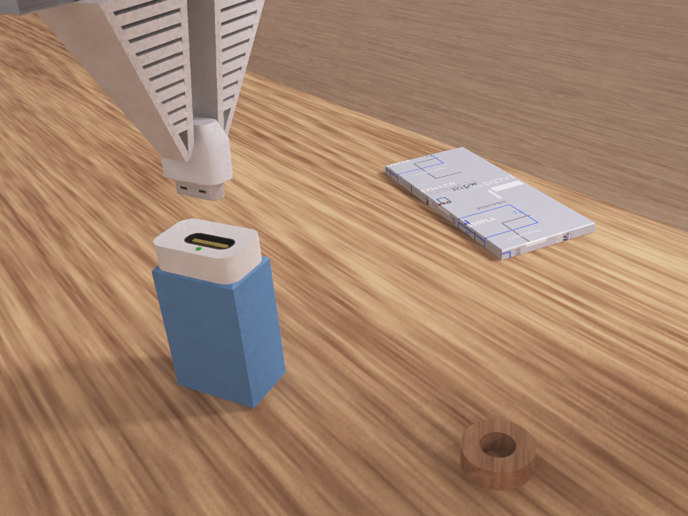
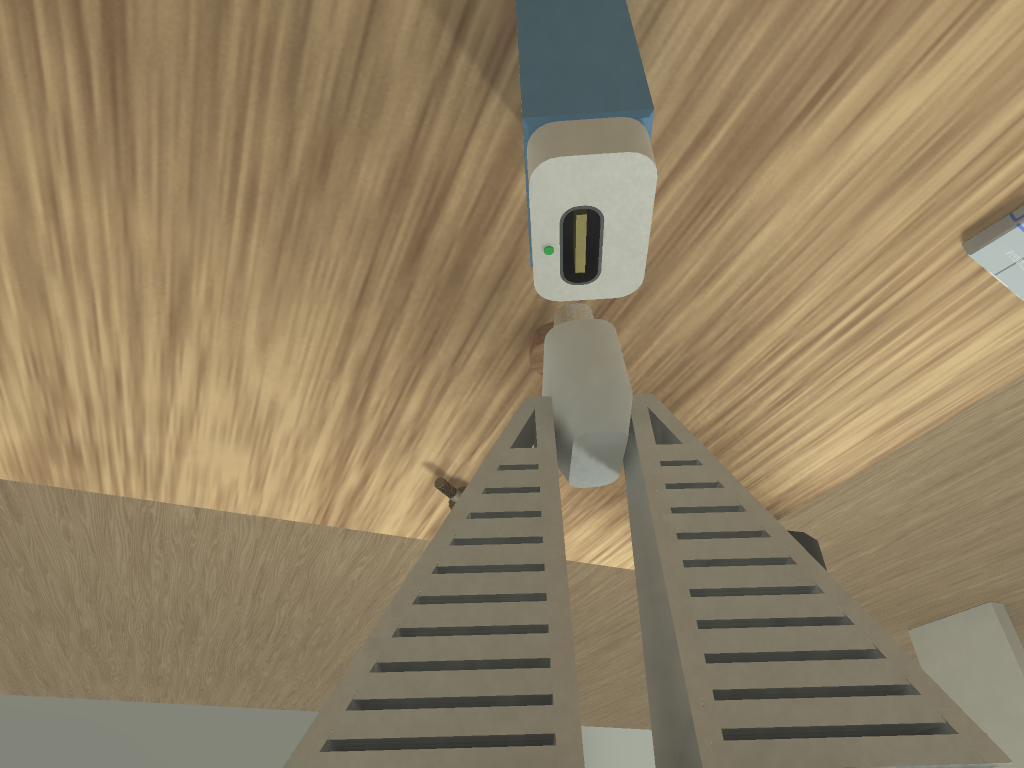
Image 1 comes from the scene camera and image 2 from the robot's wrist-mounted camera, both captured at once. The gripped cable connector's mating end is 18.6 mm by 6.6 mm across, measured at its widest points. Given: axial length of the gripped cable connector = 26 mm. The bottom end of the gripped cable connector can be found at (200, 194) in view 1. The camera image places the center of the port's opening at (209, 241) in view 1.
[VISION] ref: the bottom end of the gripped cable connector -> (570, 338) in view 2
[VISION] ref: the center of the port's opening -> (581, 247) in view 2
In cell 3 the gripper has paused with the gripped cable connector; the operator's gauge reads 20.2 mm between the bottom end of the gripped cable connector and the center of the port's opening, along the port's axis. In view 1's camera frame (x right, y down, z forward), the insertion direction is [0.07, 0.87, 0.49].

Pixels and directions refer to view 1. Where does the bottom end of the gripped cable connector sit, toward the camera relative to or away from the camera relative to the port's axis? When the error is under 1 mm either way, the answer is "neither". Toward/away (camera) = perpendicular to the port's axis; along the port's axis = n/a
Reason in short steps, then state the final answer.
View 1: leading end at (200, 194), port at (209, 241)
View 2: leading end at (570, 338), port at (581, 247)
Let g be the gap along the axis, d the offset away from view 1's camera, and s the offset to the right in view 1
s ≈ -0.1 mm
In view 1 it looks 15.9 mm out along the axis: 0.89 g + 0.45 d = 15.9
In view 2 it looks -3.8 mm across the axis (right is positive): 0.82 d + 0.57 s = -3.8
Solving: g = 20.2 mm, d = -4.6 mm
So: Toward
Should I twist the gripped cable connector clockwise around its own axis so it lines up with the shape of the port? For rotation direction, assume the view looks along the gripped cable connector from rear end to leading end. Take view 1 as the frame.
No
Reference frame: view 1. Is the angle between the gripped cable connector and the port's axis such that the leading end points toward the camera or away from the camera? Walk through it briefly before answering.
If it were straight, the gripped cable connector would be seen about 67° from end-on
It's seen about 71° from end-on
Its rear end leans 71 - 67 = 4° away from the camera, so its leading end points toward the camera
So: Toward
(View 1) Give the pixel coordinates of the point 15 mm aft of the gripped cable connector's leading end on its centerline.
(195, 152)
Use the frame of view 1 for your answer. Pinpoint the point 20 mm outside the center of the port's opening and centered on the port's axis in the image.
(200, 190)
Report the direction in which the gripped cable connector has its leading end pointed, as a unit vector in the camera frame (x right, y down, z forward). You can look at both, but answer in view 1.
[0.04, 0.90, 0.42]
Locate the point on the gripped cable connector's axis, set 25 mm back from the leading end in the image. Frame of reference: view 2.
(596, 457)
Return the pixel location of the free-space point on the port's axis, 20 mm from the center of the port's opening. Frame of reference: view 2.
(590, 325)
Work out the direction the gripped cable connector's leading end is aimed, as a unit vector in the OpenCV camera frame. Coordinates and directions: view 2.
[-0.11, -0.80, 0.60]
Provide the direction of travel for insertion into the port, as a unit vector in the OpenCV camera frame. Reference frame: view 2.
[-0.02, -0.81, 0.59]
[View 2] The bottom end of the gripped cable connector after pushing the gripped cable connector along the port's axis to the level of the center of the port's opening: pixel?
(563, 260)
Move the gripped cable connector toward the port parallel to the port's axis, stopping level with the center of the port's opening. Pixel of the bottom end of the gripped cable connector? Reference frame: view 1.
(210, 247)
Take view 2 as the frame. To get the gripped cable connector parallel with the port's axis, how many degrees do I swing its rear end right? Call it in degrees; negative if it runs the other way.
-5
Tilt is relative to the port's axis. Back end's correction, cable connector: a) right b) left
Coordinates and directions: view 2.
b
